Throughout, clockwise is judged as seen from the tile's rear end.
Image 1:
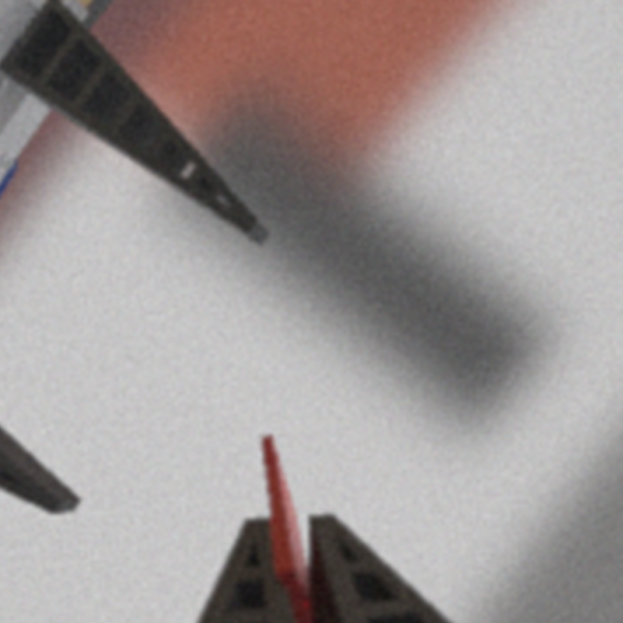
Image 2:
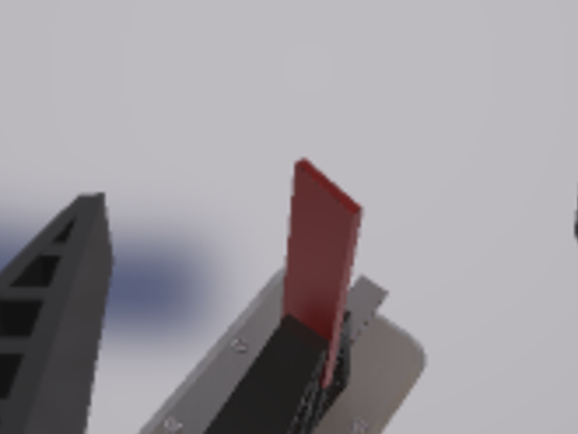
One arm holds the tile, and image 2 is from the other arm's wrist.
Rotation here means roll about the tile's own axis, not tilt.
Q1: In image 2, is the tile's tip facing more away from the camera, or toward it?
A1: toward
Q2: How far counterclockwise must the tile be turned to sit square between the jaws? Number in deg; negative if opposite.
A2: -15
